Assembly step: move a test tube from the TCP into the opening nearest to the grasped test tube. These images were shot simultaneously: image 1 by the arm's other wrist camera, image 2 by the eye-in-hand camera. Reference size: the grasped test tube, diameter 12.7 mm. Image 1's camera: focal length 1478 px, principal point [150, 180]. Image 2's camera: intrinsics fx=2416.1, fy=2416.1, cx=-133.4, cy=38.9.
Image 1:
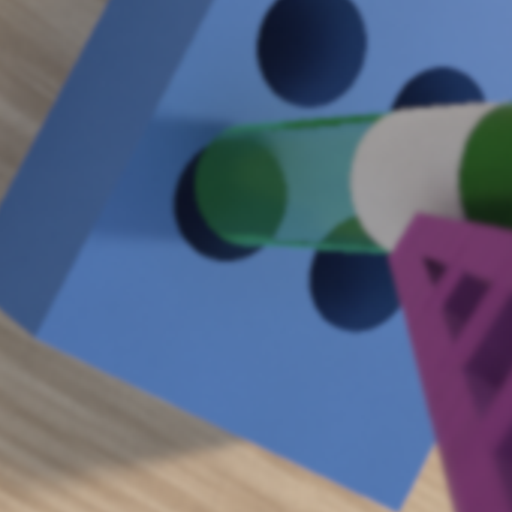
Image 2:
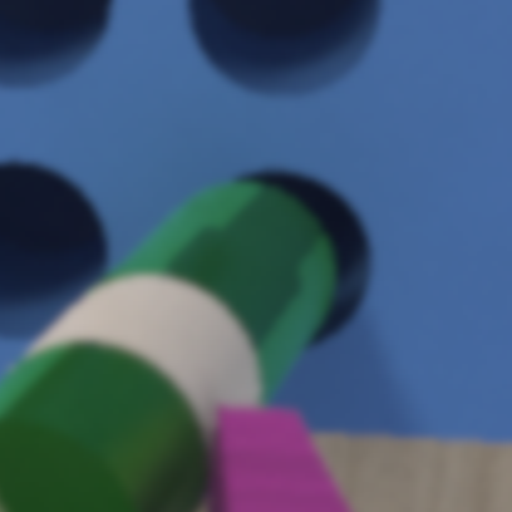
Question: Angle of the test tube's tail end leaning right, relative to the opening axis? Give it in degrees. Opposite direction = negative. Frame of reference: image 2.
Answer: -10.5
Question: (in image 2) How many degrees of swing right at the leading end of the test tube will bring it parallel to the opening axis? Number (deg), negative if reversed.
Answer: -10.5
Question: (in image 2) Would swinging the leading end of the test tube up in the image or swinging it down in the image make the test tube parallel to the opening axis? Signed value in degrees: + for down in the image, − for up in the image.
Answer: -0.3
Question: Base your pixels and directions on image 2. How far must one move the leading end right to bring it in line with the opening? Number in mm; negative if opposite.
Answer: 2.0
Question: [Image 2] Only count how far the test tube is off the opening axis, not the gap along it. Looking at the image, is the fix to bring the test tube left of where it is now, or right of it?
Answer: The fix is to bring it right.
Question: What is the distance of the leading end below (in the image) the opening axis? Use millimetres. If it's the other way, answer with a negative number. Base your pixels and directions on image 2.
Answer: 0.1
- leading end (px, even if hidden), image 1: [243, 184]
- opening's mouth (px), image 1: [231, 200]
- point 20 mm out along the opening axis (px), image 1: [321, 235]
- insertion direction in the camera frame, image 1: [-0.37, -0.15, 0.92]
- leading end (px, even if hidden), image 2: [247, 266]
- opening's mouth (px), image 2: [276, 261]
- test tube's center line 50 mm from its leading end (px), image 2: [58, 495]
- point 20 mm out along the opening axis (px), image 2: [276, 341]
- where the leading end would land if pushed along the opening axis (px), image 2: [247, 262]
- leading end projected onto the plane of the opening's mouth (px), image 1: [239, 182]
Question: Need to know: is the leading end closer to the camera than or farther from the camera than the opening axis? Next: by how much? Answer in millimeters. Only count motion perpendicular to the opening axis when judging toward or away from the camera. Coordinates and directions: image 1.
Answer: farther, 0.1 mm
